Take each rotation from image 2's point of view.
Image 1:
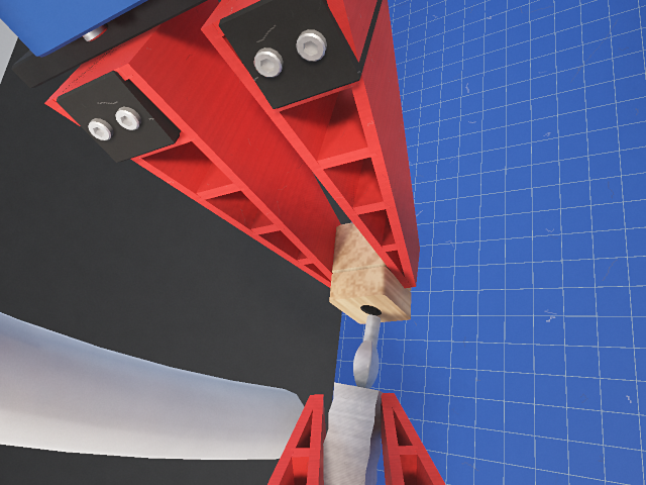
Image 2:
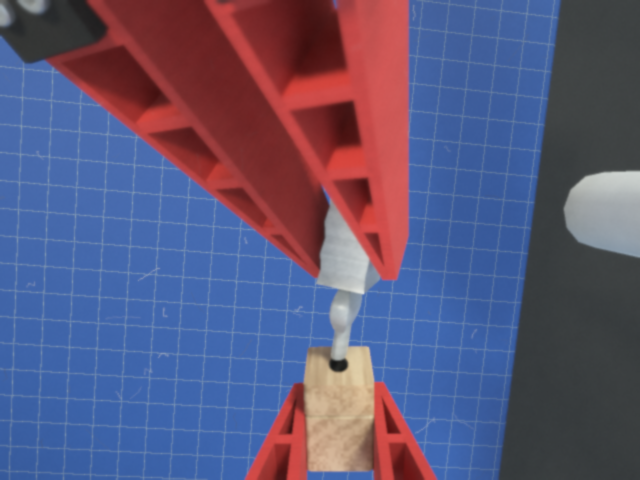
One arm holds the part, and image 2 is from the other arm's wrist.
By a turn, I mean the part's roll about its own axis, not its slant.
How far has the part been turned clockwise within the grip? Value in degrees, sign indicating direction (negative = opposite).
-11
